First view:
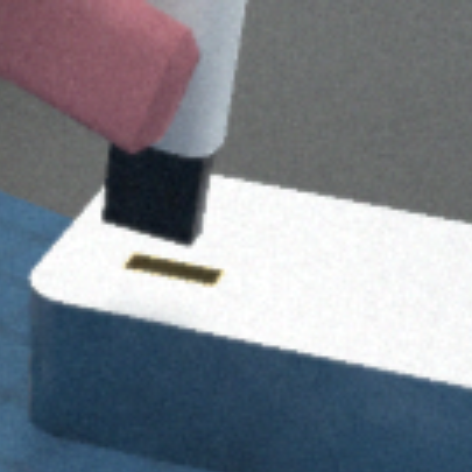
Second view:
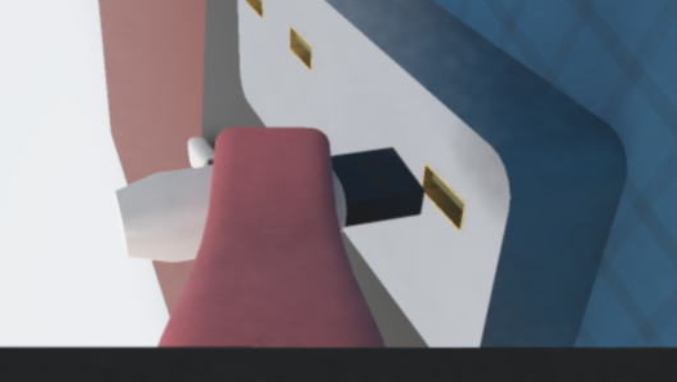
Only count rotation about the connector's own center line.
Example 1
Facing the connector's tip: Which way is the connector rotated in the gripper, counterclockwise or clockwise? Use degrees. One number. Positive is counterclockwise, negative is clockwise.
0
